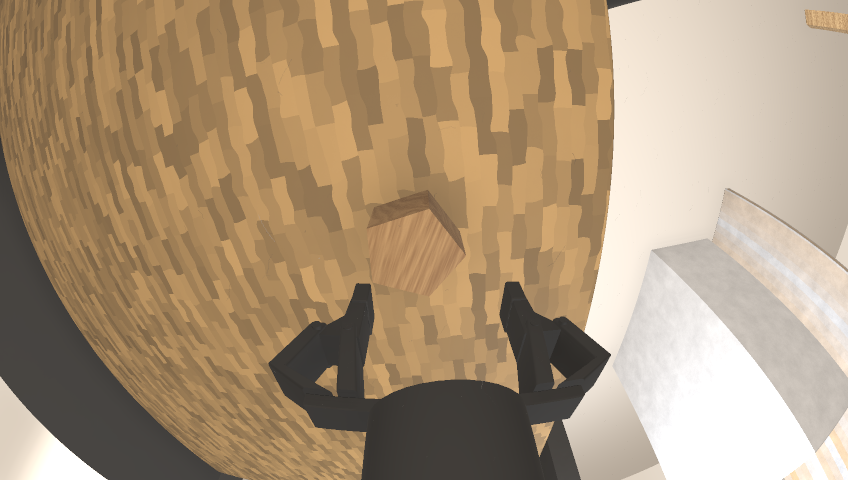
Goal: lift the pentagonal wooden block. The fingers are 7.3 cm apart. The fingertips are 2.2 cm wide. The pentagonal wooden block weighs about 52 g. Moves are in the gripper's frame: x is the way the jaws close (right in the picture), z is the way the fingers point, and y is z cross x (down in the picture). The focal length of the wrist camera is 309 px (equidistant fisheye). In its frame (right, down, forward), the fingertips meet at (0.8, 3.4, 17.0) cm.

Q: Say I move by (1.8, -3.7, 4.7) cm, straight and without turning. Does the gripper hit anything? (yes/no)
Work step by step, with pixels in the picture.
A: Path of the gripper's tip: (438, 300) to (464, 206)
Height above the table: 6.2 cm to 1.6 cm
After 3.9 cm, a finger hits the pentagonal wooden block at (380, 224).
Answer: yes
